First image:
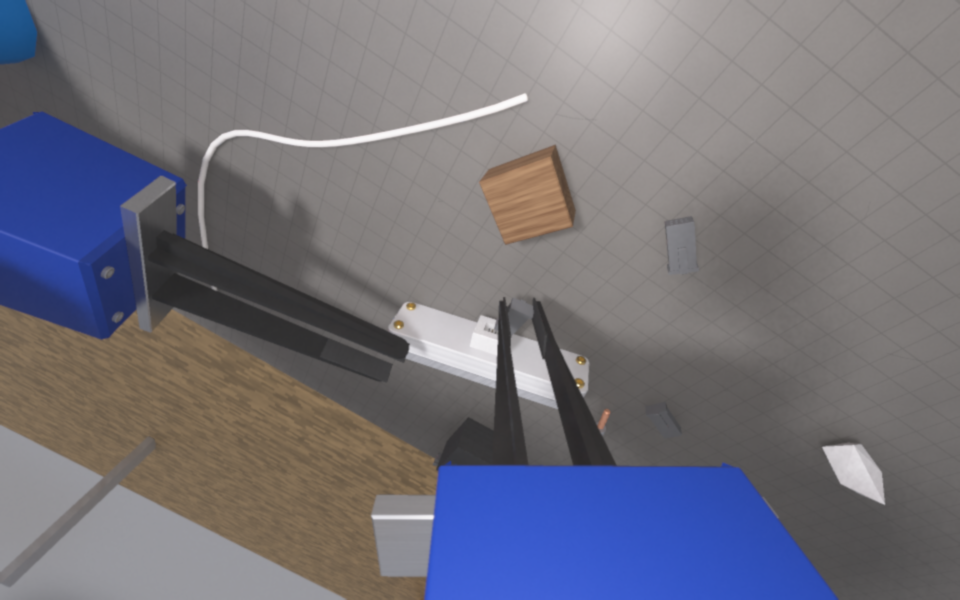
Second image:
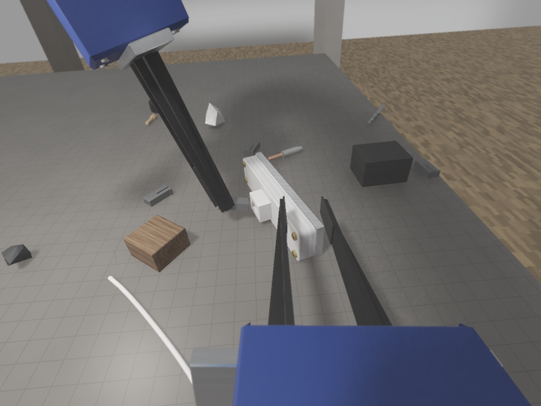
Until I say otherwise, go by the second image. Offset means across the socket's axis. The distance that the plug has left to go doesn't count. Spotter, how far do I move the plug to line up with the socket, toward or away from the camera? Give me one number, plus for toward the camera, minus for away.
+3 mm
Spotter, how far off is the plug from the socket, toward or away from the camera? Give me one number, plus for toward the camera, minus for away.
-3 mm
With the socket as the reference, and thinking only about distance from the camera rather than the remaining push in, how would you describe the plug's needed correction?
Closer to the camera
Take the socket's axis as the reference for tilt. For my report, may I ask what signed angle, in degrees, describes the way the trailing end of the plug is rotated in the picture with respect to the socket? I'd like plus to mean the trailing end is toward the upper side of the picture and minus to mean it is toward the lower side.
+21°
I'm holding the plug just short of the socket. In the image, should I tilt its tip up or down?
Up
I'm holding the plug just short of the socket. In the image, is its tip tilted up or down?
Down
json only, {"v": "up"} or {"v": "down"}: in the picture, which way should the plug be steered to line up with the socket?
{"v": "down"}
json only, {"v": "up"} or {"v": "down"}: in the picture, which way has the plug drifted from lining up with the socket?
{"v": "up"}
